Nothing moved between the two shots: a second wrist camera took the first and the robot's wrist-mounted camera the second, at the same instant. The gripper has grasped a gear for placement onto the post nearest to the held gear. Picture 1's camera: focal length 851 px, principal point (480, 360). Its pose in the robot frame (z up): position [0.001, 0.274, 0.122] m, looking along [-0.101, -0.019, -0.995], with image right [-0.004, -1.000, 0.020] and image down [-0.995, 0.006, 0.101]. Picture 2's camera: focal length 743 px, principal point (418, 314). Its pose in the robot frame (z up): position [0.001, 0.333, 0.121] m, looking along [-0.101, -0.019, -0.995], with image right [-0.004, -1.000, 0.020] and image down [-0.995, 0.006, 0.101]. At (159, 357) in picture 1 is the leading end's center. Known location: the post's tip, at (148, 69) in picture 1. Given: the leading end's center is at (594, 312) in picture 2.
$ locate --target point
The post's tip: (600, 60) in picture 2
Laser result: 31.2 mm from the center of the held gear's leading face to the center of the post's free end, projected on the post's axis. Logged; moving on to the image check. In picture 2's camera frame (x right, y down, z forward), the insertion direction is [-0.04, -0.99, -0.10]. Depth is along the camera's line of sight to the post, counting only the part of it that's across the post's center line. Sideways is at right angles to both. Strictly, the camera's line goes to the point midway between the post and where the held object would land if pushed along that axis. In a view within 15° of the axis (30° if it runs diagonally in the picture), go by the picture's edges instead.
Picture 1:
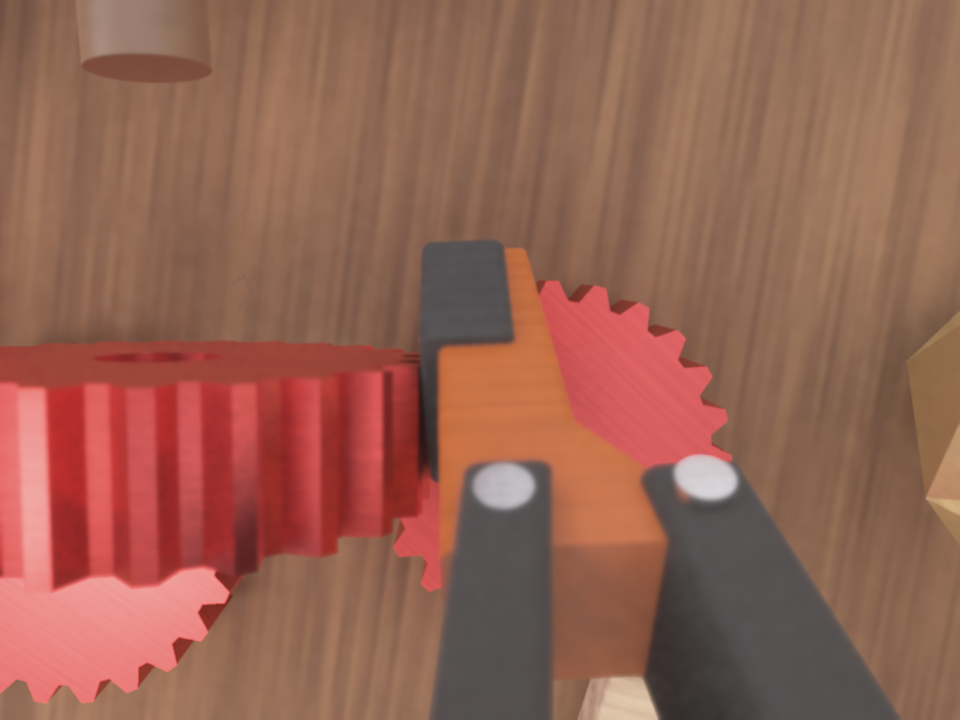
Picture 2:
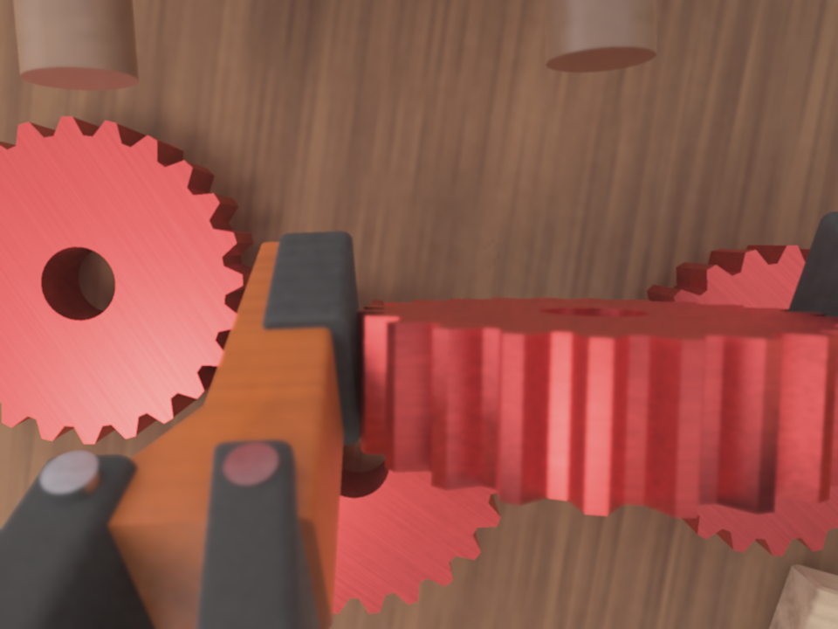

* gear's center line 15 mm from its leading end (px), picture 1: (162, 489)
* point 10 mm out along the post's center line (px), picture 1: (155, 163)
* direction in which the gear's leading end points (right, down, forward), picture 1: [0.01, -1.00, -0.08]
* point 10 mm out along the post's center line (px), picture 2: (601, 142)
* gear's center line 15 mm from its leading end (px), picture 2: (590, 427)
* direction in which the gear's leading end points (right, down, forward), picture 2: [0.01, -1.00, -0.08]
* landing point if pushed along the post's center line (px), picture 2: (590, 60)
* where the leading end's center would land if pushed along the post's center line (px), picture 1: (136, 69)
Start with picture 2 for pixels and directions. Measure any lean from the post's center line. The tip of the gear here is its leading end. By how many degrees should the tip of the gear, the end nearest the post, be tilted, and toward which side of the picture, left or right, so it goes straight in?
3° to the left
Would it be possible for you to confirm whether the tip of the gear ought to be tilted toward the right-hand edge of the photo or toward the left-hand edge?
It ought to be tilted toward the left-hand edge.
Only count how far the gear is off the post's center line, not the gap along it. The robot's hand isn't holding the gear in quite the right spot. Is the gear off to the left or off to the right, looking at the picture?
It's off to the left.
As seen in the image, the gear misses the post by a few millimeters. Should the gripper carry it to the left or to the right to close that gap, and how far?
To the right, 1 mm
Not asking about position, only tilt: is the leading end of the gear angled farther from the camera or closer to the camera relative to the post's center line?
farther
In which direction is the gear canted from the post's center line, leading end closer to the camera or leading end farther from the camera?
farther
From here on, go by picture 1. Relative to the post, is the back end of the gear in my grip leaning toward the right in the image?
No
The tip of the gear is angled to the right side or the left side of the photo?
It is angled to the right side.
